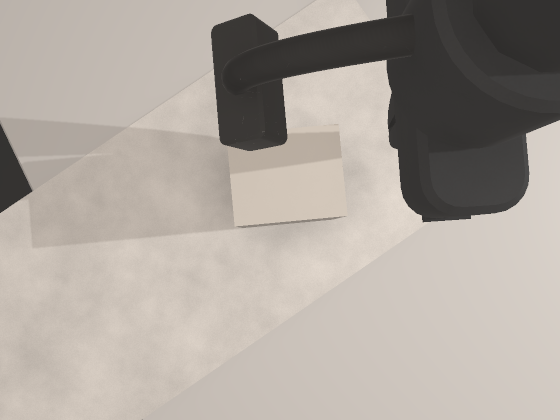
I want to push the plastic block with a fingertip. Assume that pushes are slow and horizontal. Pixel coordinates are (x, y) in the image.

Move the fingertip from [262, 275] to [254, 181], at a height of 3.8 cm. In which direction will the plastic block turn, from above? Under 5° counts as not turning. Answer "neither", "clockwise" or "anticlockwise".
clockwise
